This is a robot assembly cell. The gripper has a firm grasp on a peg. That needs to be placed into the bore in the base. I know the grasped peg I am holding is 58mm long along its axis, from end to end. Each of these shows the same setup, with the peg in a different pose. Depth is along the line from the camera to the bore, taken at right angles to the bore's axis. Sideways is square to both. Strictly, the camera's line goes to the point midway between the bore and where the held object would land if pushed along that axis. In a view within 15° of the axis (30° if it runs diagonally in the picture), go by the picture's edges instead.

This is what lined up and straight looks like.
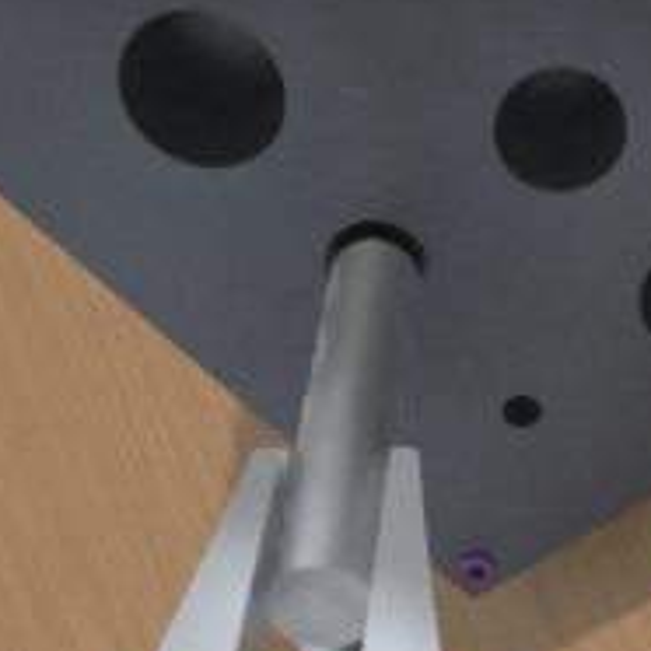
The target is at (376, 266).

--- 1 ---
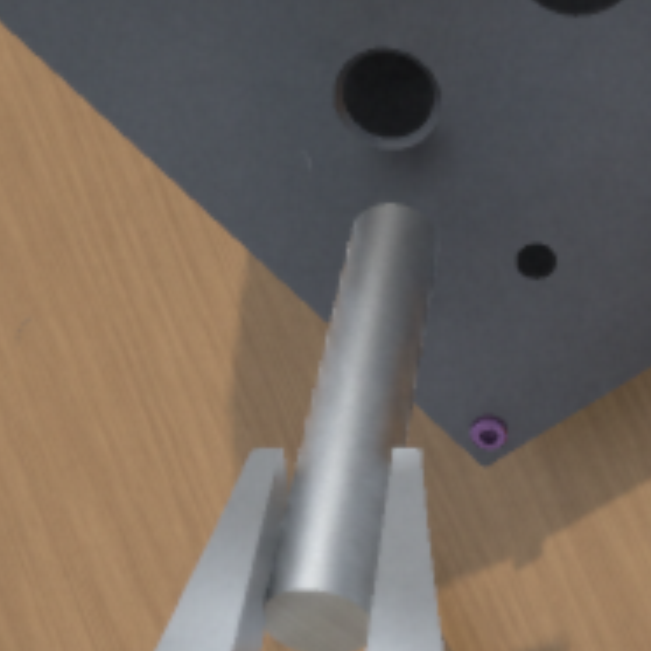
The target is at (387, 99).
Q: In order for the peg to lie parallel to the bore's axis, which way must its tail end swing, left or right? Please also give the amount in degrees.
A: right, 2.2°
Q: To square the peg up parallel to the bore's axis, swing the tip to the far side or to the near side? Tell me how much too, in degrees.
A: far side, 7.3°
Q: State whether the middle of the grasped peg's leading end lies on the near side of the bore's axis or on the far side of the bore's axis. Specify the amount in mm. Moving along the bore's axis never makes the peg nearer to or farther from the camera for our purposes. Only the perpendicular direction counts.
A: far side, 11.6 mm
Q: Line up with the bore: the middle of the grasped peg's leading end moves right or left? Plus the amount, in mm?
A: left, 3.5 mm

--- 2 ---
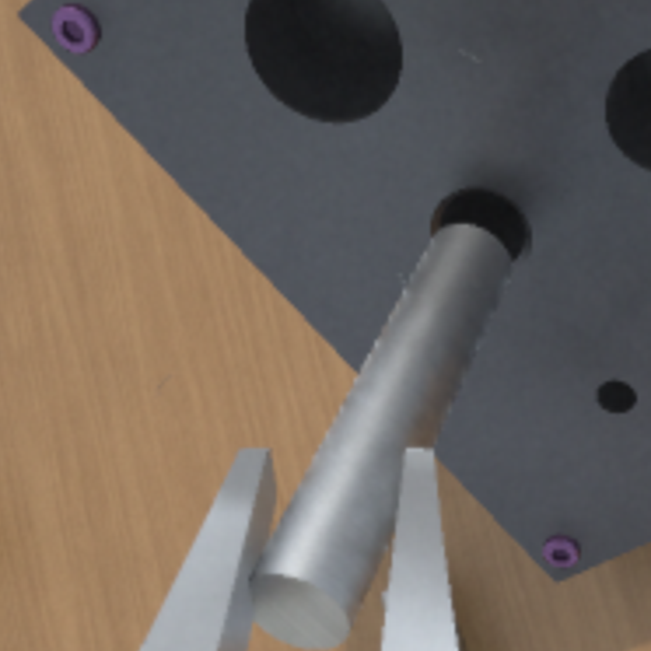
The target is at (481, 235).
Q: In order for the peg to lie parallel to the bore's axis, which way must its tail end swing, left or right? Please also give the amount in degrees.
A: right, 2.8°
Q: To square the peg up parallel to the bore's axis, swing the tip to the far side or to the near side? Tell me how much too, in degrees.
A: far side, 6.3°
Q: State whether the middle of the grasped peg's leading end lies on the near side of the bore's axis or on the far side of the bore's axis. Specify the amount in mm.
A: near side, 0.2 mm

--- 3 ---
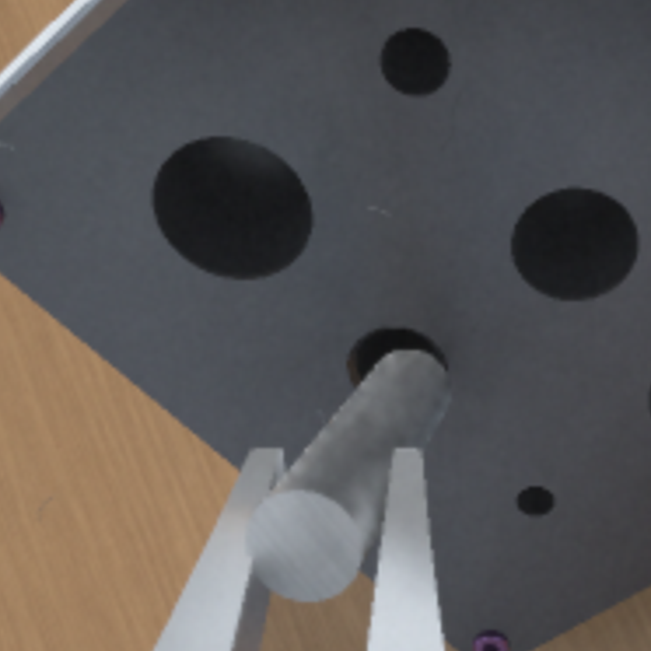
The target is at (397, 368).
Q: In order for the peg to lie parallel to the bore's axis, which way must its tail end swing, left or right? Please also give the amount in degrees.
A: right, 8.1°
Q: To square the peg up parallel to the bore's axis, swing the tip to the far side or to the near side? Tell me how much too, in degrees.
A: near side, 20.6°
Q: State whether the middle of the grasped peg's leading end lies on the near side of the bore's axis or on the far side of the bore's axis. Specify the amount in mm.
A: far side, 0.7 mm
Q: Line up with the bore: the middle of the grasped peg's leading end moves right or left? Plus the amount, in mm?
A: left, 2.0 mm

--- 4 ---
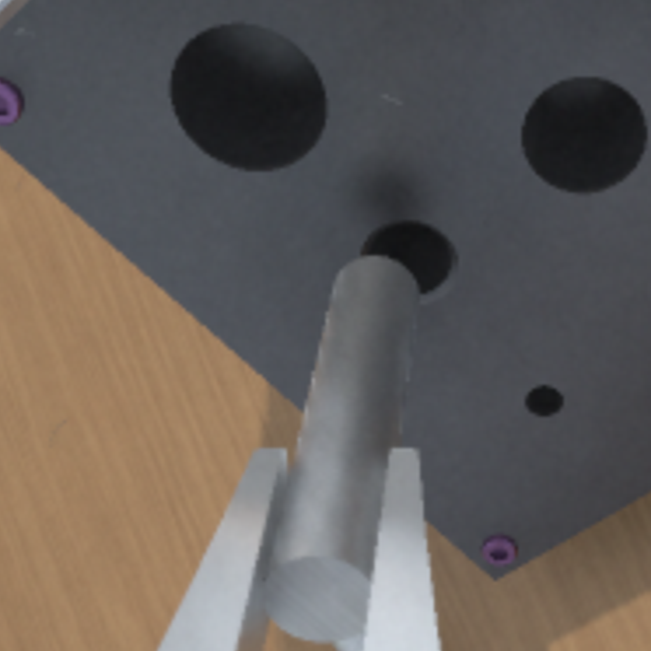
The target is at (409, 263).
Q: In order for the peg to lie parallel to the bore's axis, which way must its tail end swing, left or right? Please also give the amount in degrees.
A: right, 0.7°
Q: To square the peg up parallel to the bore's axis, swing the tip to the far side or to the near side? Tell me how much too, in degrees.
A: near side, 3.5°
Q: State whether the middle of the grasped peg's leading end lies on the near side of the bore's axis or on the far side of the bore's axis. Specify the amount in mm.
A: near side, 2.3 mm
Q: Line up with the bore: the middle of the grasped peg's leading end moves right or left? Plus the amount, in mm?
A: right, 3.6 mm

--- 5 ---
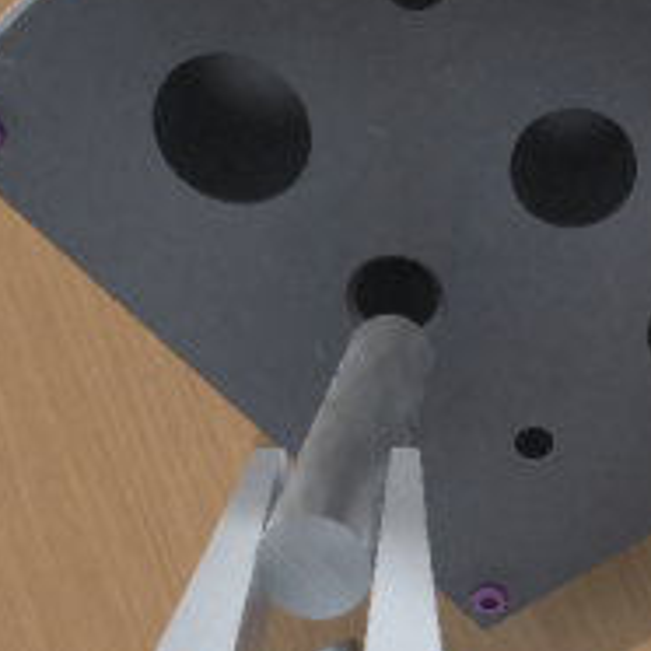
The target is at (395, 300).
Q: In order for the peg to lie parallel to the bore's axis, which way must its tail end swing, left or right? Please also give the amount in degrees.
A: right, 3.9°
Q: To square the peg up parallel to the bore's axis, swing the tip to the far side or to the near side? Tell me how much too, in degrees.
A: near side, 11.7°
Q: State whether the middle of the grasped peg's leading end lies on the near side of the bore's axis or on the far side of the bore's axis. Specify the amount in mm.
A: far side, 3.9 mm
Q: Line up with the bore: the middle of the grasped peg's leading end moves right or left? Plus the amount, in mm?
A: left, 0.6 mm

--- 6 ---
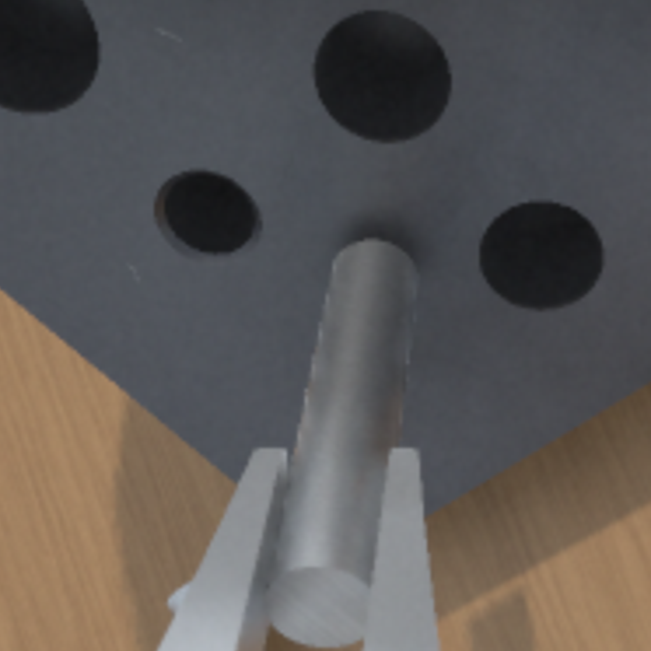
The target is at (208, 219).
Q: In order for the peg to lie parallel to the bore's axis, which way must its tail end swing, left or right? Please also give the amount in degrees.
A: left, 1.4°
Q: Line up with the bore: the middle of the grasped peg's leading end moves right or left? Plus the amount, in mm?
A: left, 21.4 mm

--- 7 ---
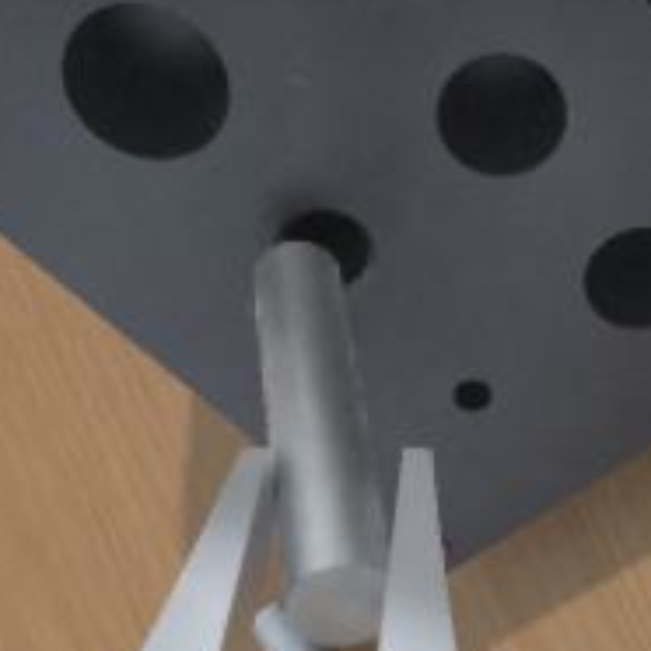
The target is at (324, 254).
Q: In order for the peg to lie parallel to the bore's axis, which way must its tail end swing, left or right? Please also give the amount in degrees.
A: left, 9.1°
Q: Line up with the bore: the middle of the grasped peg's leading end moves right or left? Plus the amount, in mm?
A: right, 2.9 mm
